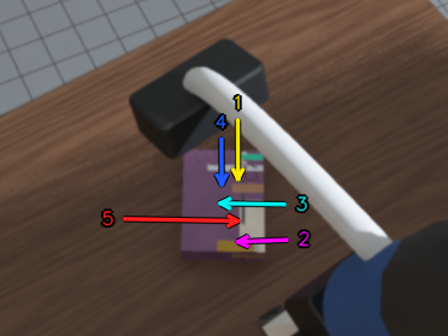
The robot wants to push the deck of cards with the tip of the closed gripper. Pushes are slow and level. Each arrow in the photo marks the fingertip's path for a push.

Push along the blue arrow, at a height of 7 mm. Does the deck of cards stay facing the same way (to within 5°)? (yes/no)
yes

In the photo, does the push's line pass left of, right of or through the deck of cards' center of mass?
Through it

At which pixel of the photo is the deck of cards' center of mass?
(222, 204)

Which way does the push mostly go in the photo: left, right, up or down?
down

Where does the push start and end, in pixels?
From (221, 138) to (221, 184)
